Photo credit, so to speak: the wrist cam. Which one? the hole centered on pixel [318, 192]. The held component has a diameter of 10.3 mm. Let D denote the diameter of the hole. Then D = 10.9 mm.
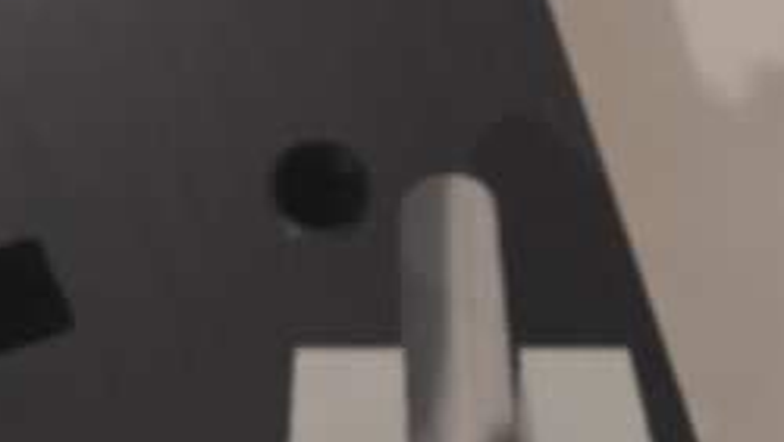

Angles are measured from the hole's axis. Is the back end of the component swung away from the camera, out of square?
Yes

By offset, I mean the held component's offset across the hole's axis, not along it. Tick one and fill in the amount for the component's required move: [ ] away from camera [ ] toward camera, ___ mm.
Away from camera, 5.9 mm

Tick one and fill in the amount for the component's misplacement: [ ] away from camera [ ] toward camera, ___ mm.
Toward camera, 5.9 mm

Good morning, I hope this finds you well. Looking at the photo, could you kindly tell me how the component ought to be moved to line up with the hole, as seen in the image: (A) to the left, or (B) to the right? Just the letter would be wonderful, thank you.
A
